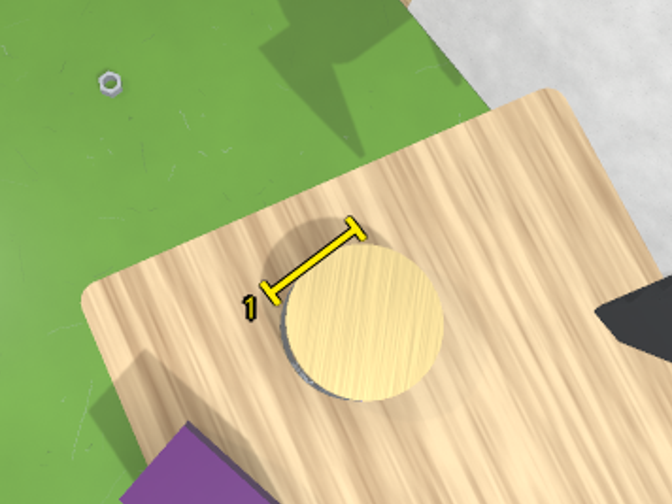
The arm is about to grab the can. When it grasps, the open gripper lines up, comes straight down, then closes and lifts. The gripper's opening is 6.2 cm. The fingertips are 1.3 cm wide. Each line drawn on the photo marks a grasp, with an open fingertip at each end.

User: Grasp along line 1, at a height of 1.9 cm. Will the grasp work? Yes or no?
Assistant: No
